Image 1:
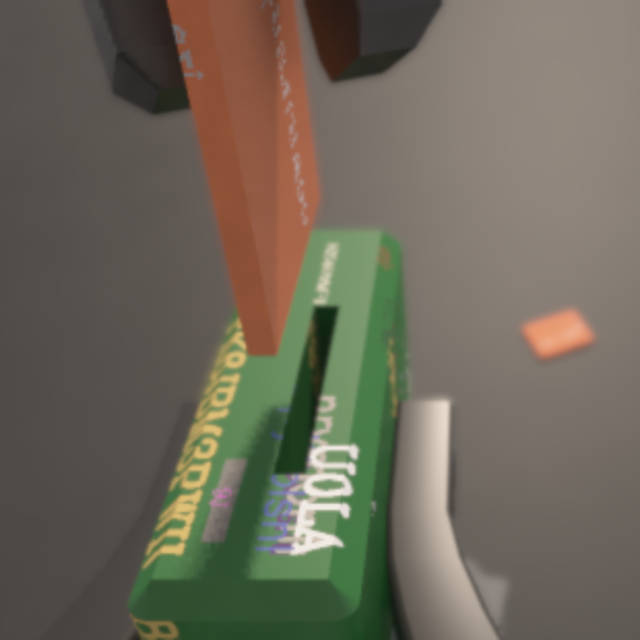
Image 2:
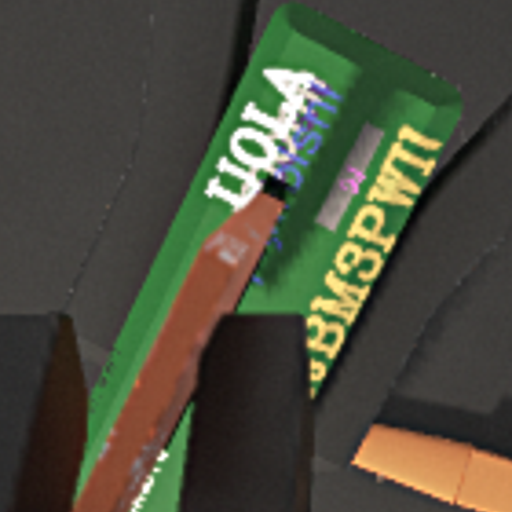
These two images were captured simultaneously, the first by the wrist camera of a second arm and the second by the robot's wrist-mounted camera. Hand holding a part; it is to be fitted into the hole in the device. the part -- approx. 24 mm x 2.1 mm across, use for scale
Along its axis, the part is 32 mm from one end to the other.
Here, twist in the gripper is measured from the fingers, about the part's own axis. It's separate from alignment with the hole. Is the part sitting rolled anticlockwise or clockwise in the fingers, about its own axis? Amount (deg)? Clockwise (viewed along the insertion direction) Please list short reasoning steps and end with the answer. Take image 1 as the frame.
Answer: Across its leading end, its midline runs from (276, 268) to (301, 268)
Square in the fingers, that would run from (276, 271) to (301, 265)
So it's rolled about 28° clockwise
So: 28 degrees clockwise
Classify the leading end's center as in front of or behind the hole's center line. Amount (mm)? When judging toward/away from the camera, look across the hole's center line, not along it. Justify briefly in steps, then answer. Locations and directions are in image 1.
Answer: Image 1: leading end at (288, 268), hole at (310, 380)
Image 2: leading end at (200, 341), hole at (216, 315)
Let g be the gap along the axis, d the offset away from image 1's camera, and s the offset to the right in image 1
s ≈ -0.2 mm
In image 1 it looks 9.2 mm out along the axis: 0.8 g + 0.6 d = 9.2
In image 2 it looks 2.3 mm out along the axis: 0.21 g + 0.91 d + 0.37 s = 2.3
Solving: g = 11.5 mm, d = -0.1 mm
So: 0.1 mm in front
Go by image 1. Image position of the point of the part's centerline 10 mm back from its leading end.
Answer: (268, 147)
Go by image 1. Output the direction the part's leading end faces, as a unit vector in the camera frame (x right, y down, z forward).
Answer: [0.00, 0.72, 0.70]
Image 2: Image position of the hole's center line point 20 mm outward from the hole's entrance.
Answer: (181, 365)
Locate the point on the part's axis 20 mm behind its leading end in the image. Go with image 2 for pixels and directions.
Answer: (158, 401)
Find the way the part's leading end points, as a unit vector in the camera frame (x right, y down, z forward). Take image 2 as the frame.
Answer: [0.00, -0.26, 0.97]
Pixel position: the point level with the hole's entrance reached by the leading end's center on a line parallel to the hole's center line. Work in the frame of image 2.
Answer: (219, 315)
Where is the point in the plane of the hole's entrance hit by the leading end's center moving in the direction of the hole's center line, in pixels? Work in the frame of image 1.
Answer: (308, 380)
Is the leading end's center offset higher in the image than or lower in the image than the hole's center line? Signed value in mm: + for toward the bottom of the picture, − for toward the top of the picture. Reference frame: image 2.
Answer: 0.0
